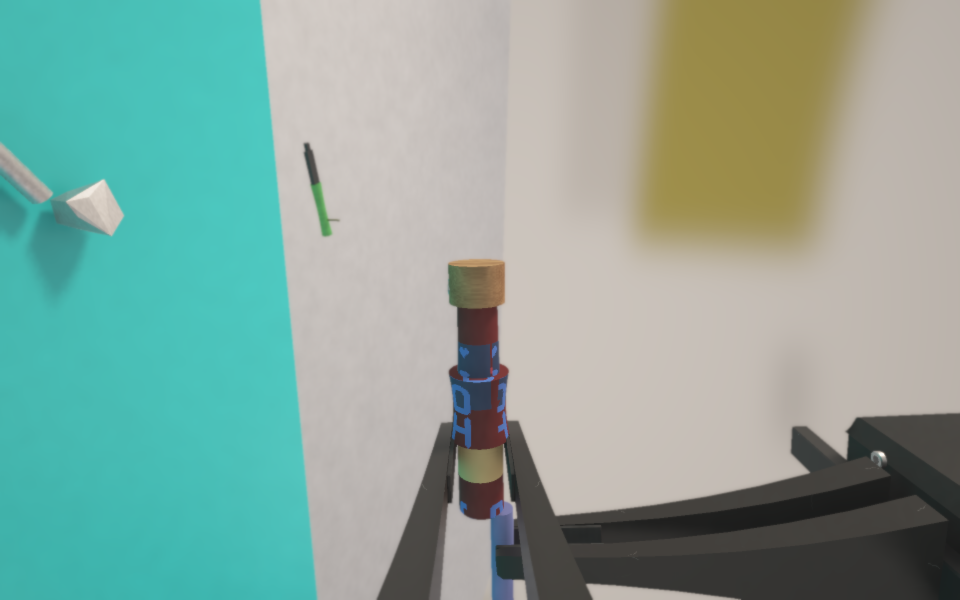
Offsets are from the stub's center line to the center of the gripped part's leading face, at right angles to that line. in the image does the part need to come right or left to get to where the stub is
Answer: right

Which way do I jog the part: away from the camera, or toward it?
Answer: toward

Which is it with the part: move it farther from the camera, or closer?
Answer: Move it closer to the camera, 1 mm.
